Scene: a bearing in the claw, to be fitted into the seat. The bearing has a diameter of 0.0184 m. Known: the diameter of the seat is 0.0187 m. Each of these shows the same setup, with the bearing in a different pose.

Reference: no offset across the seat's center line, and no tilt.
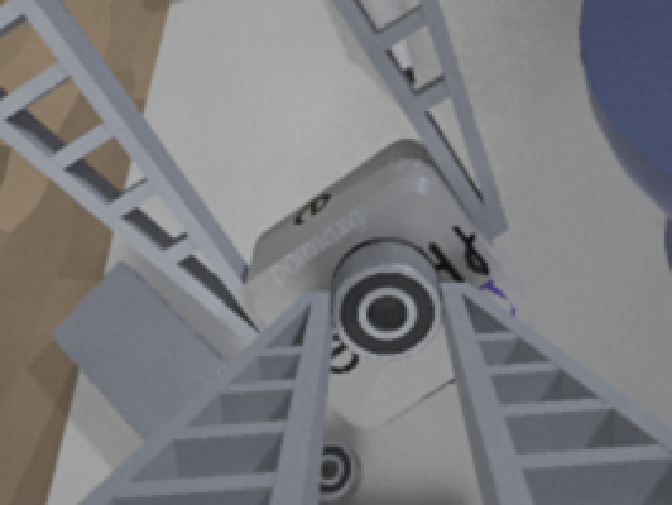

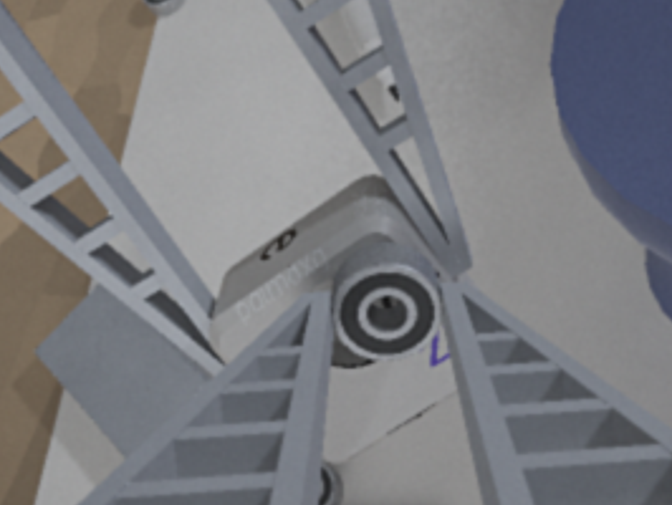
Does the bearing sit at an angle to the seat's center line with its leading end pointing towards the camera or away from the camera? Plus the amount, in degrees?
0°
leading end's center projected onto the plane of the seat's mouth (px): [385, 288]

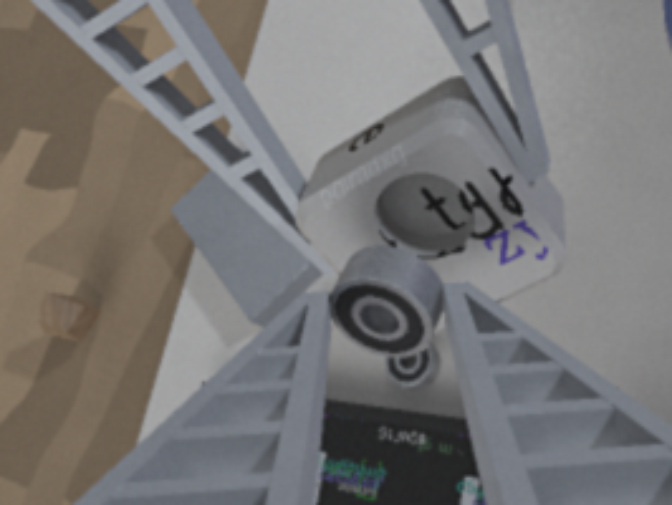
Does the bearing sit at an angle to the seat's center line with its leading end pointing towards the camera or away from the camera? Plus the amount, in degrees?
towards, 10°
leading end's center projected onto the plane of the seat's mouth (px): [407, 231]

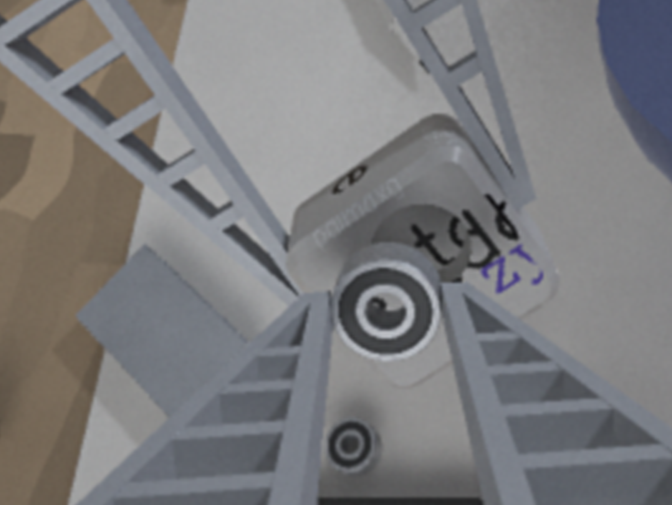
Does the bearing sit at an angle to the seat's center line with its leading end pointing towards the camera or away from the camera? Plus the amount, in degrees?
away, 6°
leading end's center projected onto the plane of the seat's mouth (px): [386, 258]

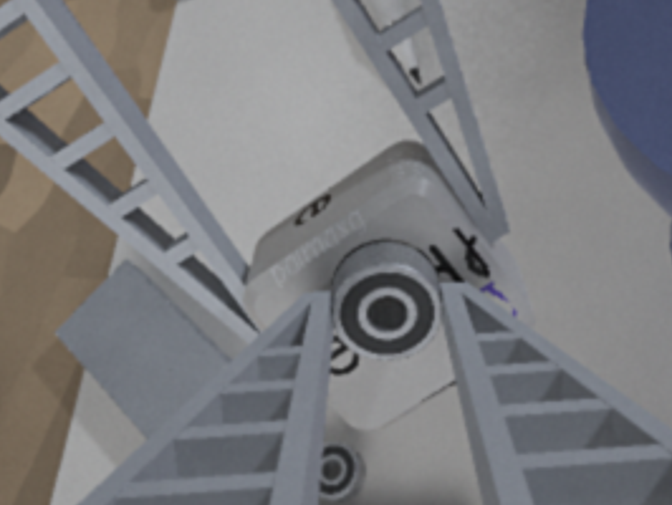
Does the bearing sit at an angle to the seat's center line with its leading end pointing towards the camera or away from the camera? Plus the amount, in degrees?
0°
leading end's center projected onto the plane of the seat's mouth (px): [385, 287]

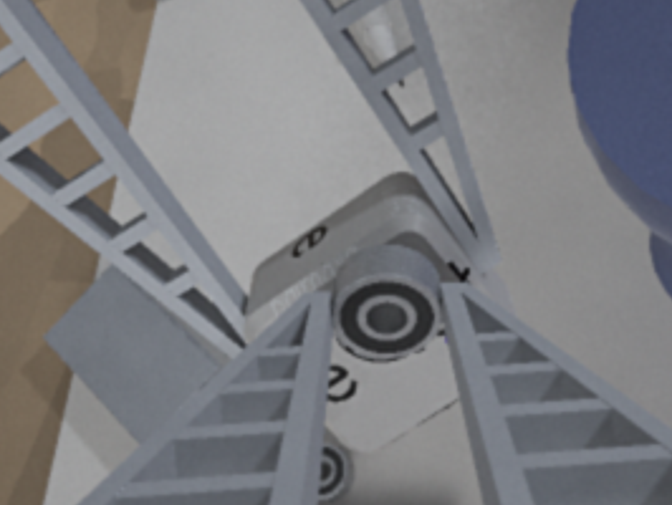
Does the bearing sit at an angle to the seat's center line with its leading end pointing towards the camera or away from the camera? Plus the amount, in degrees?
towards, 9°
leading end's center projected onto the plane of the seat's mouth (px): [386, 276]

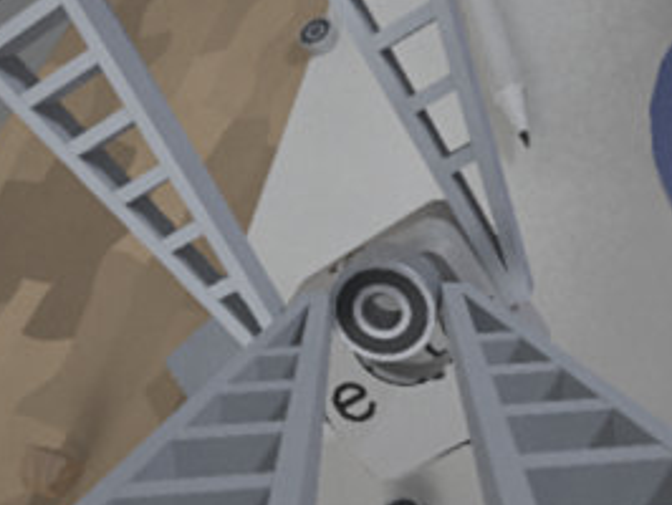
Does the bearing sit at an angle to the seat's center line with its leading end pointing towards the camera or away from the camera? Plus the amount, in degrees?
away, 1°
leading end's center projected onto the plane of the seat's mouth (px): [393, 285]

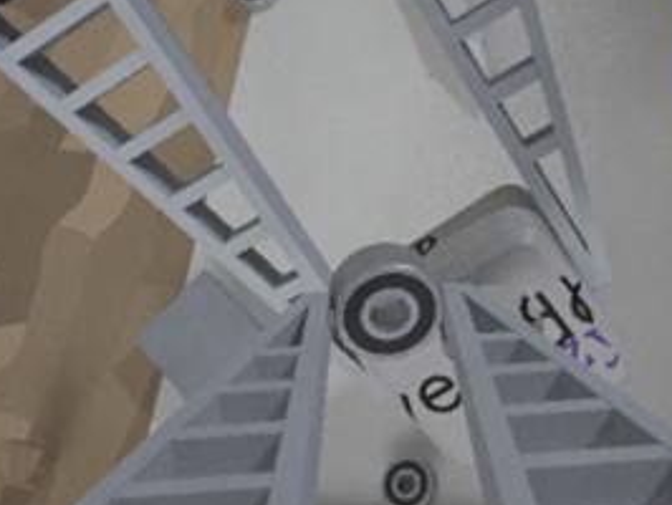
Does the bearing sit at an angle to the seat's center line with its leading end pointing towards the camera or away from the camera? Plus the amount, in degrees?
towards, 1°
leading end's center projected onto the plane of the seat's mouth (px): [382, 283]
